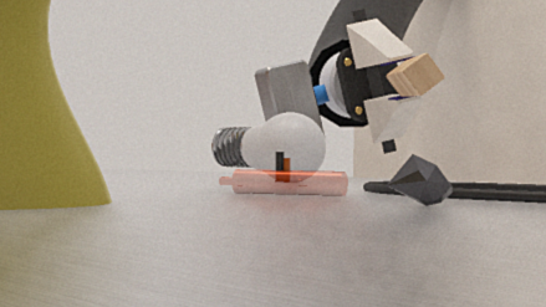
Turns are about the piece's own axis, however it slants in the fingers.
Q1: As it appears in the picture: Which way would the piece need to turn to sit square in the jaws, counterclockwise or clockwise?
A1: clockwise
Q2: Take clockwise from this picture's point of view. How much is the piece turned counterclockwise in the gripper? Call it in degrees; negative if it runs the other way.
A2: 24
